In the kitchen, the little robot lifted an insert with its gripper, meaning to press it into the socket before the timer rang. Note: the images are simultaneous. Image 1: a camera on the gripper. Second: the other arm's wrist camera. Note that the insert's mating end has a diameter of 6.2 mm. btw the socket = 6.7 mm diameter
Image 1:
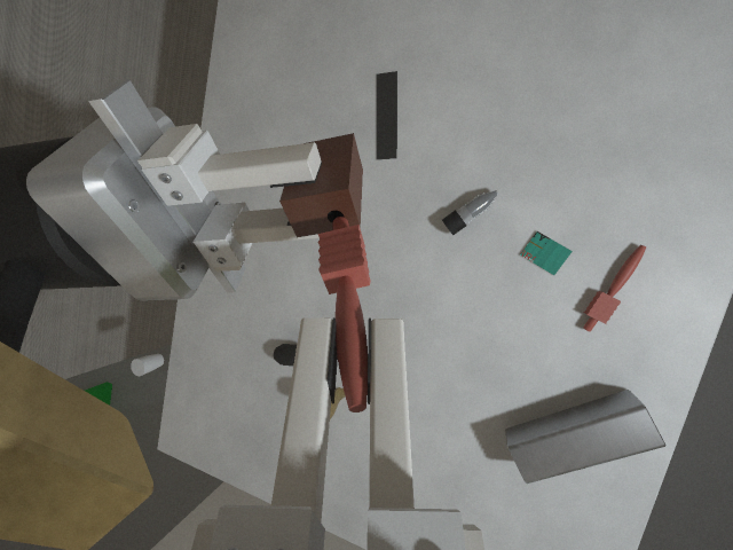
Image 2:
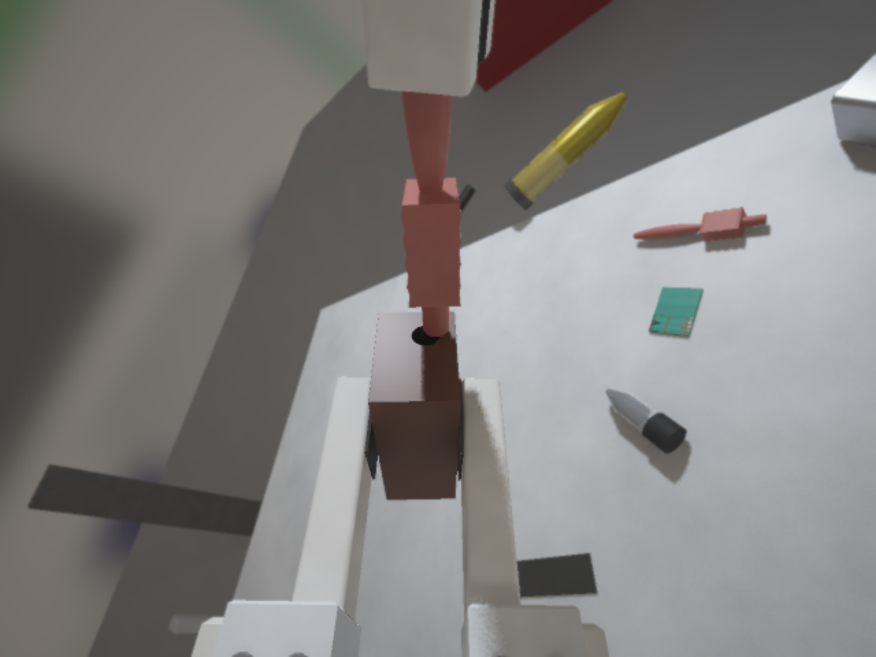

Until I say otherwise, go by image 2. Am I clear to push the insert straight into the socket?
No. Swing the insert's tail end 8° nearer to the camera, pivoting on its tip. Move the insert 2.5 mm to the left and 1.2 mm nearer to the camera. Then push it straight in.
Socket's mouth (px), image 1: (335, 217)
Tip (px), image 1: (340, 222)
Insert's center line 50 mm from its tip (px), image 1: (349, 321)
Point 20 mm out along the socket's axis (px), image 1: (331, 252)
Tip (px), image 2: (436, 329)
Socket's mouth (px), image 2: (425, 335)
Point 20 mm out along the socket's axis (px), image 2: (423, 264)
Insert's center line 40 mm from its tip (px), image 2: (429, 149)
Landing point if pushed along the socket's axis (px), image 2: (436, 331)
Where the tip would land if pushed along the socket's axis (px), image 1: (340, 221)
